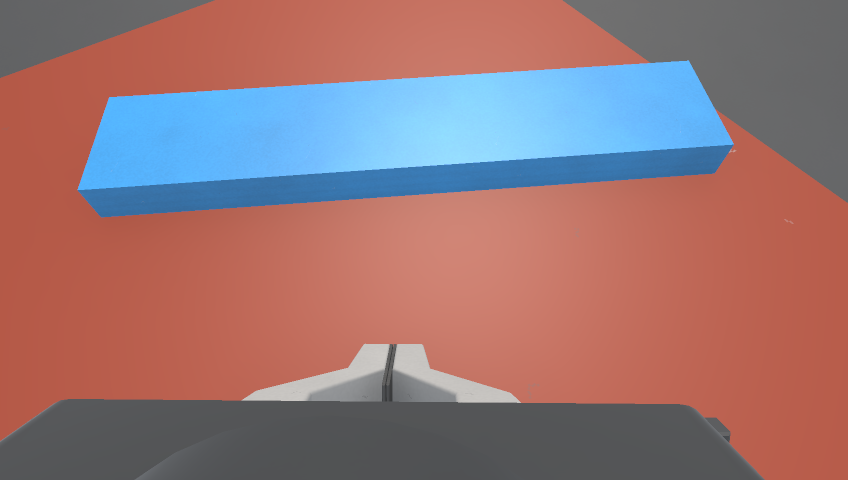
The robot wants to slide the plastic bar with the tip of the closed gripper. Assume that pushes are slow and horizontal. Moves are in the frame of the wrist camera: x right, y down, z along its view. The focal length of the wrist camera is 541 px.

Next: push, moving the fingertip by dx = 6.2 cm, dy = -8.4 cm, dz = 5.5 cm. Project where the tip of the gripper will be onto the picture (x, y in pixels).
(568, 100)

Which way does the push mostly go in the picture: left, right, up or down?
up

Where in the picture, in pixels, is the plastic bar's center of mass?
(409, 135)

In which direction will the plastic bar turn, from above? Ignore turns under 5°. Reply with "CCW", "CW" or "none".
CCW

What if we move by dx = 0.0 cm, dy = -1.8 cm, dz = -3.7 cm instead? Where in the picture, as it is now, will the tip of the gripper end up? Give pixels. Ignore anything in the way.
(382, 311)
